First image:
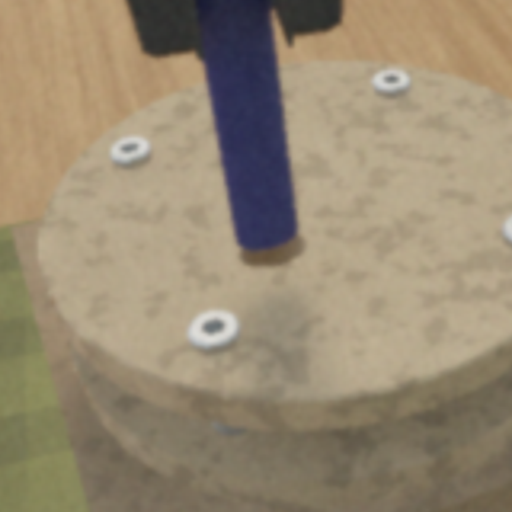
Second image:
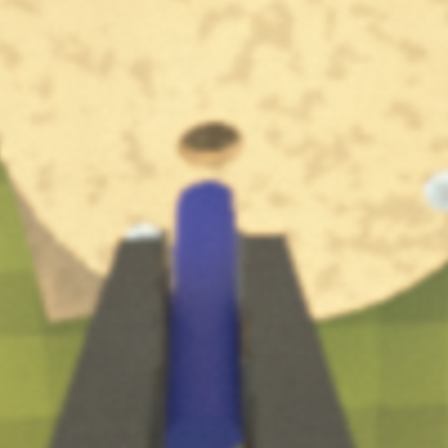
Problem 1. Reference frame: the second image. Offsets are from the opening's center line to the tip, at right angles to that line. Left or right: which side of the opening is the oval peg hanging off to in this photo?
left

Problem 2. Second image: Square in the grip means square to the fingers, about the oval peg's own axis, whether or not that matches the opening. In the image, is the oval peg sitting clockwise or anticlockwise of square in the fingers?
anticlockwise

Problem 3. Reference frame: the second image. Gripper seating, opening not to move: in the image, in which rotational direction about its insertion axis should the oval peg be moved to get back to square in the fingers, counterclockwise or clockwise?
Clockwise

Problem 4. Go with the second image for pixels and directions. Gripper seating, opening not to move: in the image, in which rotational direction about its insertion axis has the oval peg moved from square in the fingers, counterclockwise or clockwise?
Counterclockwise

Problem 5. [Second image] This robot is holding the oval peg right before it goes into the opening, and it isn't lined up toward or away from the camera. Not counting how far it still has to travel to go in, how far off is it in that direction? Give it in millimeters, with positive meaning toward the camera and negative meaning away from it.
-4.8 mm

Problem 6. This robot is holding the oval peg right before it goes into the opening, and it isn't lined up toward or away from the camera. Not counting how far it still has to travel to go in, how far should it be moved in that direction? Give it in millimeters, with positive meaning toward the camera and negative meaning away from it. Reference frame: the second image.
+4.8 mm

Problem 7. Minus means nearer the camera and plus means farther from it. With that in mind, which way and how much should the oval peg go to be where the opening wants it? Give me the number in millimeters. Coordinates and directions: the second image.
-4.8 mm
